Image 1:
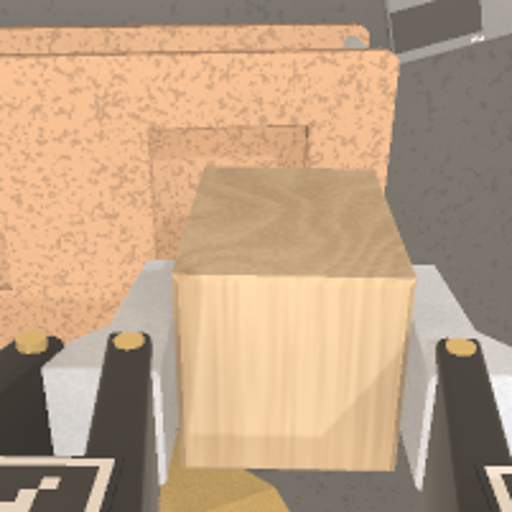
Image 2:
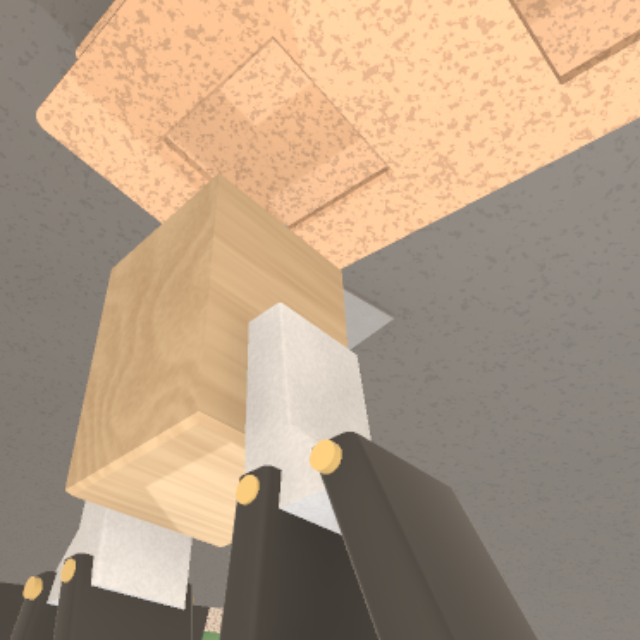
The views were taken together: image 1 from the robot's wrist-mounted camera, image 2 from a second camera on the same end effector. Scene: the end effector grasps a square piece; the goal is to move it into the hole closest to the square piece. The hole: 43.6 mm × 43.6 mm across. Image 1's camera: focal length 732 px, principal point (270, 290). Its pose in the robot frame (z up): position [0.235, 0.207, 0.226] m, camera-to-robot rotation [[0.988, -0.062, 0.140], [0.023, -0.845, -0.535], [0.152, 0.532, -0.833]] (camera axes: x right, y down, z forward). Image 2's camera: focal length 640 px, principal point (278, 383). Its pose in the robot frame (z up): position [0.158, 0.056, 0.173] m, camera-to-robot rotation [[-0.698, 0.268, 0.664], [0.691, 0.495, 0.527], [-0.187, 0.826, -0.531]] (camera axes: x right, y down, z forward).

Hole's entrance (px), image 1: (231, 202)
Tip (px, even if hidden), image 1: (287, 244)
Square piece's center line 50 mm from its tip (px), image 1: (289, 345)
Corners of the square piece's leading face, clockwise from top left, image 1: (209, 169), (368, 172), (357, 312), (212, 309)
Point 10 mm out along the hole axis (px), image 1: (235, 217)
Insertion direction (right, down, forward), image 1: [-0.15, -0.53, 0.83]
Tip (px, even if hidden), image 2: (227, 266)
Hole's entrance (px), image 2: (273, 156)
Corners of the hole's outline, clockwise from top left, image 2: (160, 142), (272, 41), (389, 171), (273, 241)
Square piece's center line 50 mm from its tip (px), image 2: (215, 438)
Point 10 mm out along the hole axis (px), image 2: (265, 181)
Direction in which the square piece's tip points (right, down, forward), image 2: [0.00, -0.82, 0.58]
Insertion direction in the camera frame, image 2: [0.19, -0.83, 0.53]
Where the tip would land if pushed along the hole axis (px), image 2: (253, 183)
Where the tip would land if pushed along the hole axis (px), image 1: (268, 191)

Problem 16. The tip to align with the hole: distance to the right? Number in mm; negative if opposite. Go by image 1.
-11.1

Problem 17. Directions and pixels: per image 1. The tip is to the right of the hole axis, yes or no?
Yes

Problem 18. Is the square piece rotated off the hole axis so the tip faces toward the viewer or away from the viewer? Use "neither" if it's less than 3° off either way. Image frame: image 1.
Away

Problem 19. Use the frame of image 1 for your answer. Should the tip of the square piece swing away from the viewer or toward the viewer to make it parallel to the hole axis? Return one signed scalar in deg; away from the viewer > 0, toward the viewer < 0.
-8

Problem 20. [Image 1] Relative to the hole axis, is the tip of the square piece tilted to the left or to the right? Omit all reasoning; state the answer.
Right

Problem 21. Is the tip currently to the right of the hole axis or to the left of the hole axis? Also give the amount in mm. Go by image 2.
Left, 3.0 mm

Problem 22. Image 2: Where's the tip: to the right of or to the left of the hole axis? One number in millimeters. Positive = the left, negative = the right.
3.0

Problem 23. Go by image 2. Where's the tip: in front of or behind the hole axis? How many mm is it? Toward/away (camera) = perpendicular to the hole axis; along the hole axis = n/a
Behind, 10.7 mm

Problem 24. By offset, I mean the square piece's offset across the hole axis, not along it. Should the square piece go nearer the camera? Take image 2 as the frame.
Yes
